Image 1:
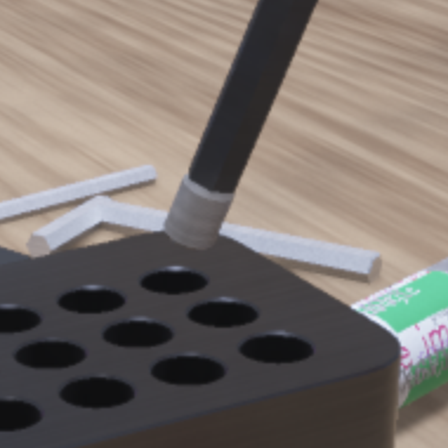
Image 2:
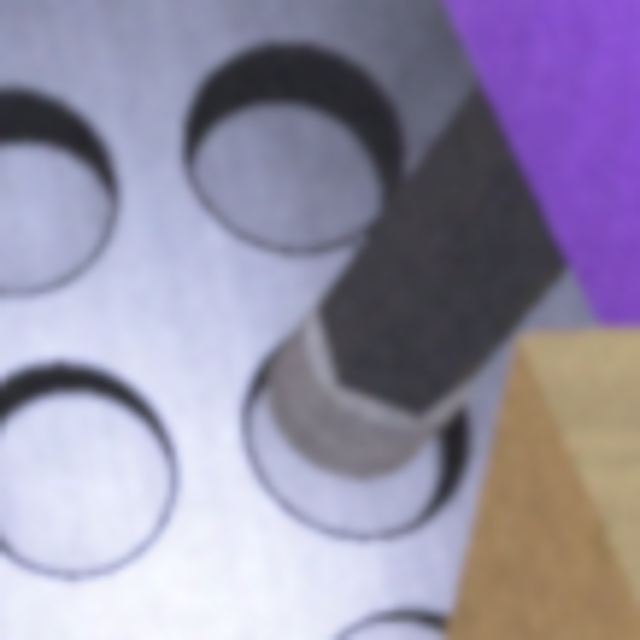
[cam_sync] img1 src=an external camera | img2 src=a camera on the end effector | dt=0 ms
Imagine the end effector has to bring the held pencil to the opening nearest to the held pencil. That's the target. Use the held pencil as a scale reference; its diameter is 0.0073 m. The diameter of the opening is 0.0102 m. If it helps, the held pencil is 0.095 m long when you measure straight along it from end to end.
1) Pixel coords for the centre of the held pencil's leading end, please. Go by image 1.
[186, 239]
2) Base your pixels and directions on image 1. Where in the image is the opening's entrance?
[188, 368]
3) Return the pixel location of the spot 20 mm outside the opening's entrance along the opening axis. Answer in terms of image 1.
[190, 235]
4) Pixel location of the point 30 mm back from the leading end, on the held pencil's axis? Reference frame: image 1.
[270, 40]
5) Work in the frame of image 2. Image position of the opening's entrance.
[355, 429]
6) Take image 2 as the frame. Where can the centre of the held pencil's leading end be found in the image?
[342, 409]
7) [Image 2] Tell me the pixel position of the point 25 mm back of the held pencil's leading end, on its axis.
[498, 210]
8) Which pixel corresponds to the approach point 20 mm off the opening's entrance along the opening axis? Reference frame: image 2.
[372, 405]
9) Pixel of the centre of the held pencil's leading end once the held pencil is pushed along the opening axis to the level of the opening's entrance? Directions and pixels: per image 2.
[329, 431]
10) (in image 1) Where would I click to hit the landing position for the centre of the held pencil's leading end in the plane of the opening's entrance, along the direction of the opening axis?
[183, 365]
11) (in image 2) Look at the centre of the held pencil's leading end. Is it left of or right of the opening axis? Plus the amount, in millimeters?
left, 1 mm
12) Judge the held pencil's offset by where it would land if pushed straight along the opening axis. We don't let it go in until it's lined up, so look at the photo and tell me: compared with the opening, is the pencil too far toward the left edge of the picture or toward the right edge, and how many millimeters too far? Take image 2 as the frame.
Toward the left edge, 1 mm
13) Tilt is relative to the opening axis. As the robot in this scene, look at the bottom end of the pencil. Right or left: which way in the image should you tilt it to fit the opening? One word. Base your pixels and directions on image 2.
right
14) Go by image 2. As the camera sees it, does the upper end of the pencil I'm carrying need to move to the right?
No
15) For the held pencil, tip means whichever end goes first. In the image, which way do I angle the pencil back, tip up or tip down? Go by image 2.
Tip up
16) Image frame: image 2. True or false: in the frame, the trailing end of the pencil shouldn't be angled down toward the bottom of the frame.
False
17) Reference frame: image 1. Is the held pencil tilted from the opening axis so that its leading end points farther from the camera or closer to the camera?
farther
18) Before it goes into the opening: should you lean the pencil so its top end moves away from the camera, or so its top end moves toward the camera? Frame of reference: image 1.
away
